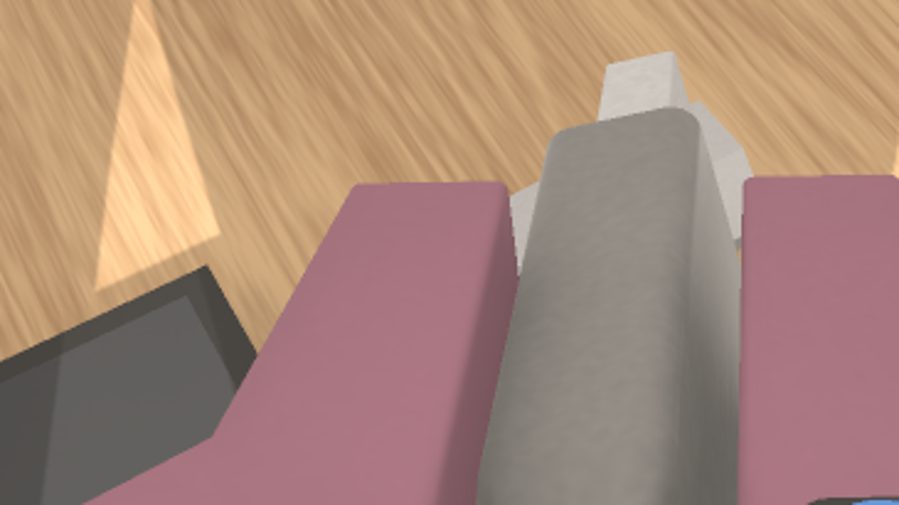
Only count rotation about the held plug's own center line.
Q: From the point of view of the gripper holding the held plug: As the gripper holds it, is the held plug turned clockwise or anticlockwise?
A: Anticlockwise
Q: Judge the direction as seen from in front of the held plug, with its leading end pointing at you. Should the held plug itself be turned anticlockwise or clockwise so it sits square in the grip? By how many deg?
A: 12° anticlockwise
